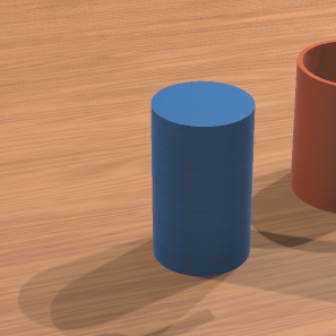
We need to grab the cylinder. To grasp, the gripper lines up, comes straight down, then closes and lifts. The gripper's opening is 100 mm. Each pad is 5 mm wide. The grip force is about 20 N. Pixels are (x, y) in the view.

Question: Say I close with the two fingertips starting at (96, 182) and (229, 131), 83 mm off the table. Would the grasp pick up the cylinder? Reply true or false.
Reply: false
